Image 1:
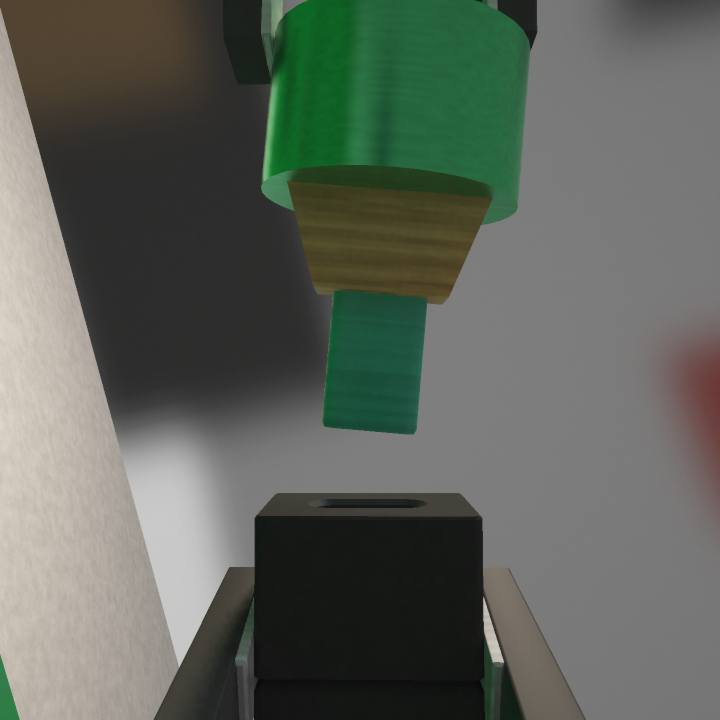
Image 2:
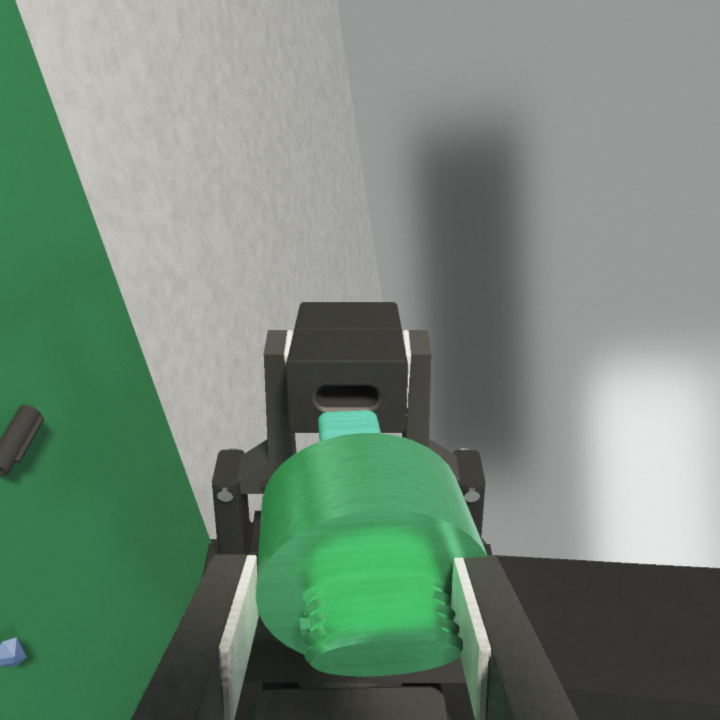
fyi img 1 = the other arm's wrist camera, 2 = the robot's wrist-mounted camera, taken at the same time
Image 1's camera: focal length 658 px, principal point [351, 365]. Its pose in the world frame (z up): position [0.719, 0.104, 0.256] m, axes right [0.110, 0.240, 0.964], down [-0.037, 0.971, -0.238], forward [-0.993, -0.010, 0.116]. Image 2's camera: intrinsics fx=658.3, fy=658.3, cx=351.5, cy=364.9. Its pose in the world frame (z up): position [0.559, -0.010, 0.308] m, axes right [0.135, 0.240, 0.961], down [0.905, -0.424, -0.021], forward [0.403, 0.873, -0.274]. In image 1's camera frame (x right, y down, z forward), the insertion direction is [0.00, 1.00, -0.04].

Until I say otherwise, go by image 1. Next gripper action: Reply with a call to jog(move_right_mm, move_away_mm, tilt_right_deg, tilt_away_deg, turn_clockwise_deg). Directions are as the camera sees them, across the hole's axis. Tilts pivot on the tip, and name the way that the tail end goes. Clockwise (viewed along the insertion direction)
jog(-0.2, 0.0, -5, 0, 0)
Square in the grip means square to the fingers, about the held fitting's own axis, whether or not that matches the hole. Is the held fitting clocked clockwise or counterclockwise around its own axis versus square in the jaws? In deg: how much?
0 deg
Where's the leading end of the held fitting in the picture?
[368, 430]
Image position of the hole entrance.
[367, 503]
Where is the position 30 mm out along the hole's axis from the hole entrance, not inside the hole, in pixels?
[366, 286]
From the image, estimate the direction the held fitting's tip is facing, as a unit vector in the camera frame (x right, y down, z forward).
[-0.09, 1.00, -0.03]
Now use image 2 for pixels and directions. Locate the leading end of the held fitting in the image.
[347, 418]
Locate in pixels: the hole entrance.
[347, 398]
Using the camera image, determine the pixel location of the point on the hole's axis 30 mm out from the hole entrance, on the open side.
[345, 468]
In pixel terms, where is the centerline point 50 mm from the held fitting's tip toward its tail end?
[373, 576]
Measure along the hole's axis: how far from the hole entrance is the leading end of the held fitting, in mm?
10.0 mm
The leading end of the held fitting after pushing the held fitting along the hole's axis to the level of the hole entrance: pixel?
[347, 398]
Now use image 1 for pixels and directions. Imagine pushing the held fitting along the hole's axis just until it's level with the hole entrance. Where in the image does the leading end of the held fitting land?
[369, 503]
